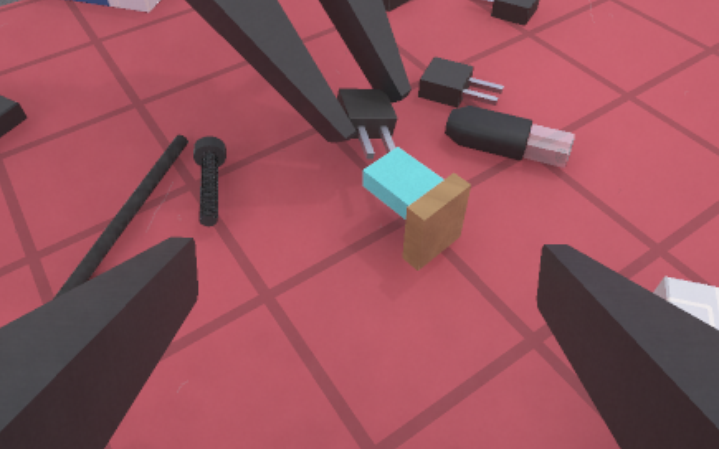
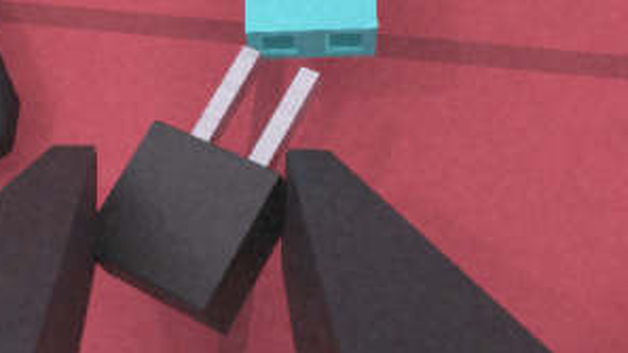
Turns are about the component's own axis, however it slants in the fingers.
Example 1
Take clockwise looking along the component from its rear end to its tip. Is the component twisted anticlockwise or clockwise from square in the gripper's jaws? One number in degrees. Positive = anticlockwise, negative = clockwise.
20
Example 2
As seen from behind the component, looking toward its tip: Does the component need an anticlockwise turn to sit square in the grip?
No
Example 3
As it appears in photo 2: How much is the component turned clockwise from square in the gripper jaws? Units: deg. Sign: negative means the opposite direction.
-20
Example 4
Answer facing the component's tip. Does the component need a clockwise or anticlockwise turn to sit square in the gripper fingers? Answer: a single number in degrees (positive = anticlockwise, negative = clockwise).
20
